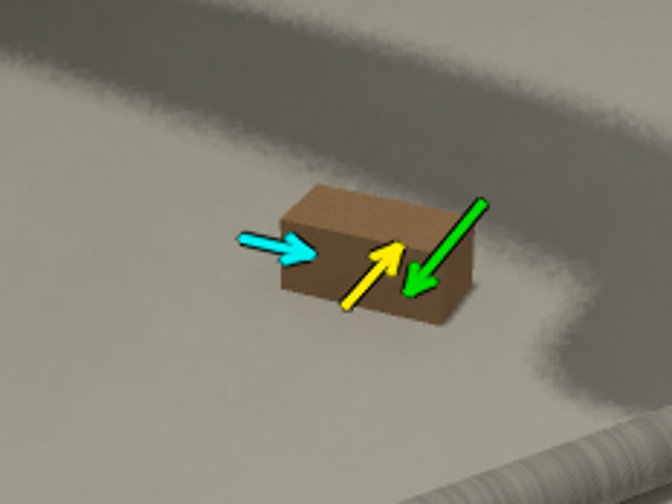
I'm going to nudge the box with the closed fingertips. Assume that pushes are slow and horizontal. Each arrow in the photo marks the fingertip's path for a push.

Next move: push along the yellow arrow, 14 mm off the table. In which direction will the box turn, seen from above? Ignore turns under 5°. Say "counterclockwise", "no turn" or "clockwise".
counterclockwise
